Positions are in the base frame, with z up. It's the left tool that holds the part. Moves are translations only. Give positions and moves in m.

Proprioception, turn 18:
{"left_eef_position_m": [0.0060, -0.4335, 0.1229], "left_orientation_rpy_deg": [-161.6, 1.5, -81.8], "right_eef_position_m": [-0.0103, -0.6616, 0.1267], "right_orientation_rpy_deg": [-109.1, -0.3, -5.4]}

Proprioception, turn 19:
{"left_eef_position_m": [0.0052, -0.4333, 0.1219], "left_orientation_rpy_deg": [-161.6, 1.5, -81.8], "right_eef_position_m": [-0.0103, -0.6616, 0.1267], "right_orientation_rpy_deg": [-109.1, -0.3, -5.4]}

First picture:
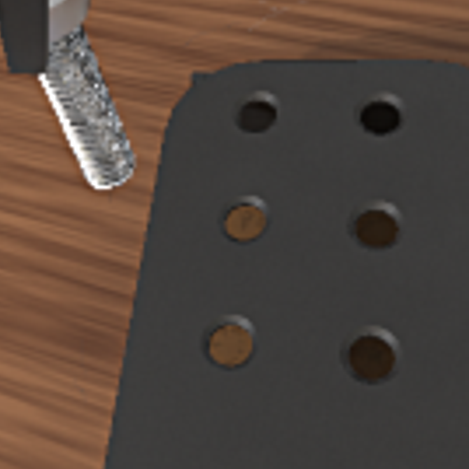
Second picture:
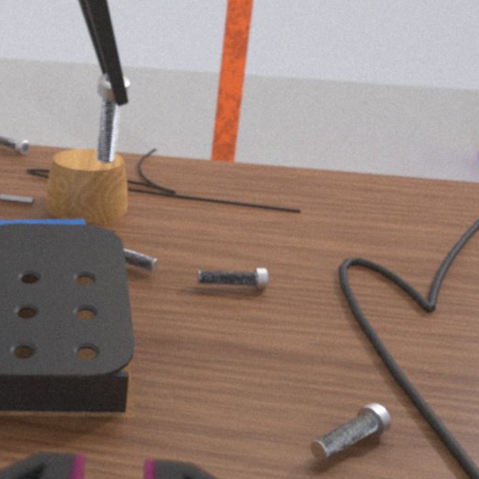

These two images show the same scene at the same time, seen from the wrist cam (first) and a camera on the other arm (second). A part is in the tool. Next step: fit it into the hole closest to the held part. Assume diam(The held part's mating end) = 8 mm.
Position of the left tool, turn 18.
[0.0060, -0.4335, 0.1229]
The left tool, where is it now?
[0.0052, -0.4333, 0.1219]
